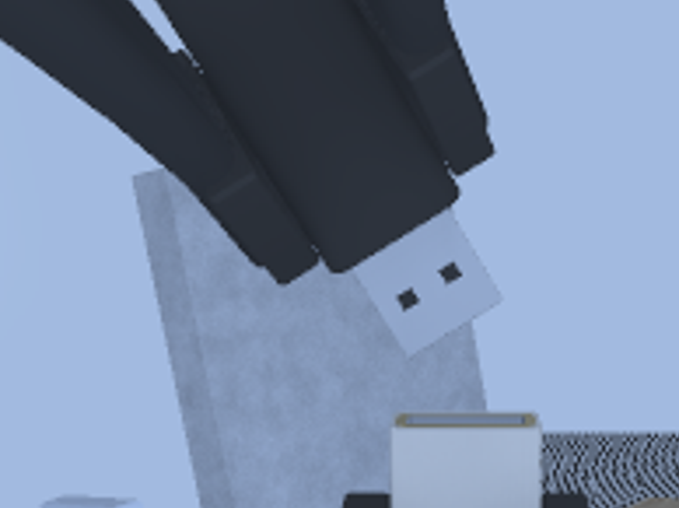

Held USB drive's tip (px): (453, 326)
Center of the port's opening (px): (465, 420)
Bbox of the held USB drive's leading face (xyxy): [404, 292, 504, 360]
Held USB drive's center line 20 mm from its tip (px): (355, 167)
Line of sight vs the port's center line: 78°
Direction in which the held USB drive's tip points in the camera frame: [0.51, 0.81, 0.30]
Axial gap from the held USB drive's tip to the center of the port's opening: 9.6 mm
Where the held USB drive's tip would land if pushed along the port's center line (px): (453, 413)
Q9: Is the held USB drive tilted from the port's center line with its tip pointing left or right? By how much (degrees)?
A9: 30° right
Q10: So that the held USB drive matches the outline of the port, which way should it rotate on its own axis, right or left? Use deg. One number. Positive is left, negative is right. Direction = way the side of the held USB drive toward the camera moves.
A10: 7
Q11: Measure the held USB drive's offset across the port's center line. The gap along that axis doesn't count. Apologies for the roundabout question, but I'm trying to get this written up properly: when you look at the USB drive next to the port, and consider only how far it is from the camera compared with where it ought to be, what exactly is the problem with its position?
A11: It's too far from the camera
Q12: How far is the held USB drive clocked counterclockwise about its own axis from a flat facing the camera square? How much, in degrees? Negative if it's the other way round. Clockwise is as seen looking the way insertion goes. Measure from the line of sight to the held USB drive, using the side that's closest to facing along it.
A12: 0
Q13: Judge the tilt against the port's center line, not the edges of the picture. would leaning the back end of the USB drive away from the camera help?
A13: yes
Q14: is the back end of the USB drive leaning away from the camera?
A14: no
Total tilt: 32°
